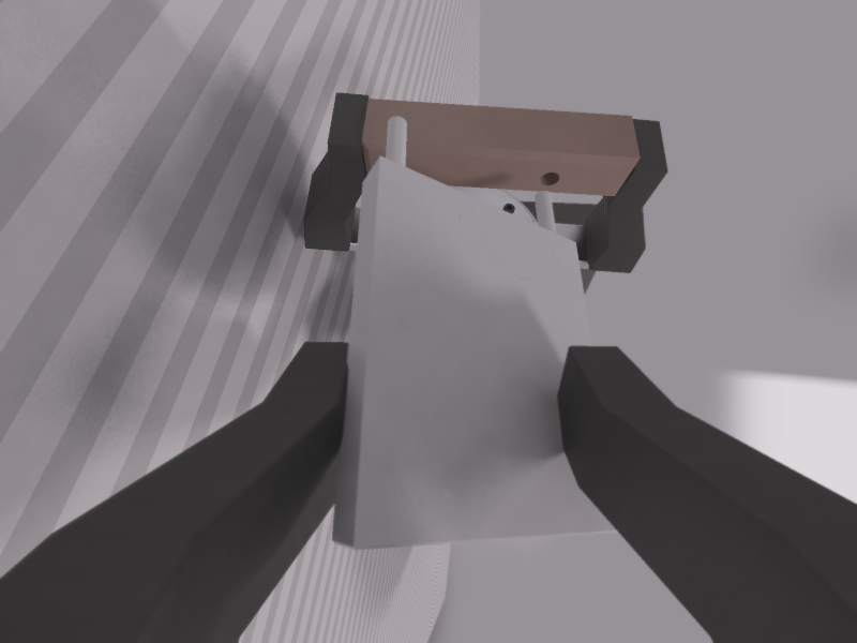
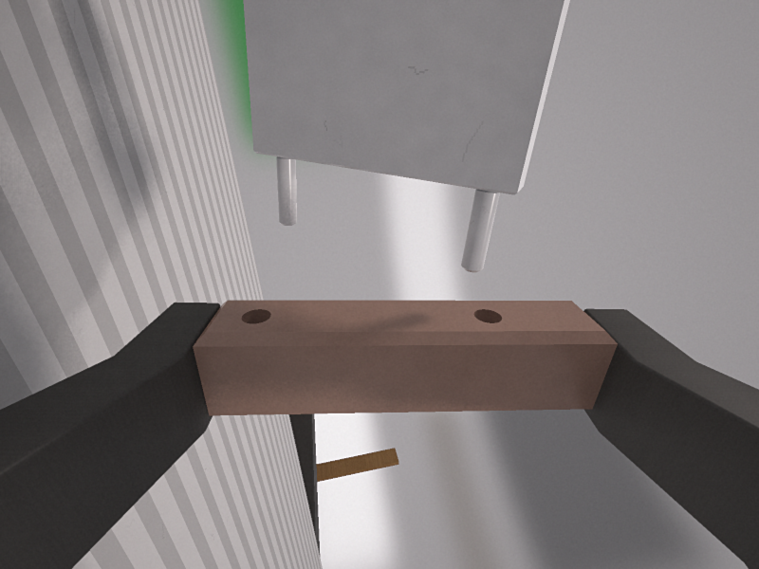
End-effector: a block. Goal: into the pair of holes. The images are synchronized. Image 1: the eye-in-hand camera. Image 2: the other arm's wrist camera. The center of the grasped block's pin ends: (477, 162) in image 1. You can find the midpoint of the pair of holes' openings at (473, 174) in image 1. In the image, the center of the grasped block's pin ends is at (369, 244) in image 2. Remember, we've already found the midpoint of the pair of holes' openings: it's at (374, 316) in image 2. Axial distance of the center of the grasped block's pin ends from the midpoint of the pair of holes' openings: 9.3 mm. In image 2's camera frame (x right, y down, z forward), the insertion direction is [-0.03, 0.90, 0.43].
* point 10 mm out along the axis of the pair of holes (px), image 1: (472, 202)
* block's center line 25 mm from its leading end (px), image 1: (482, 250)
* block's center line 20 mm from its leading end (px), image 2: (377, 143)
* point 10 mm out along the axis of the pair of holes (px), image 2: (375, 267)
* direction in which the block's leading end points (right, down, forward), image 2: [-0.08, 0.90, 0.43]
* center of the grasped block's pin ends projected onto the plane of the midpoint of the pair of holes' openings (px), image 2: (369, 283)
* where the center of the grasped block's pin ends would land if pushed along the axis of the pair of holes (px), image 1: (477, 133)

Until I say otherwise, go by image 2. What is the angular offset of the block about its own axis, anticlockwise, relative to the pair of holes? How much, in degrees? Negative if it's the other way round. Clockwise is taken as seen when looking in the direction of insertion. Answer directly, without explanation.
-30

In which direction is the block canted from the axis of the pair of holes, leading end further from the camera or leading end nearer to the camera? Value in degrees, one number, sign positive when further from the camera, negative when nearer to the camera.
0

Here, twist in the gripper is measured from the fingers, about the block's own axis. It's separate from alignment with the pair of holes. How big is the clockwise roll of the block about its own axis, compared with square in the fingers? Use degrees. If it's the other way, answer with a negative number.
30

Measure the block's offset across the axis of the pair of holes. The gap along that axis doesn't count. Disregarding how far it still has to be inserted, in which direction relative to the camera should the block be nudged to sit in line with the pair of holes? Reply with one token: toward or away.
toward

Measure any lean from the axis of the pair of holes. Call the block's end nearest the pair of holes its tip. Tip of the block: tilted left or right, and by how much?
Left by 3°

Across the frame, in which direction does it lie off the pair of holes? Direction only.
left

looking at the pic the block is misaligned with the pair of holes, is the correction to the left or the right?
to the right
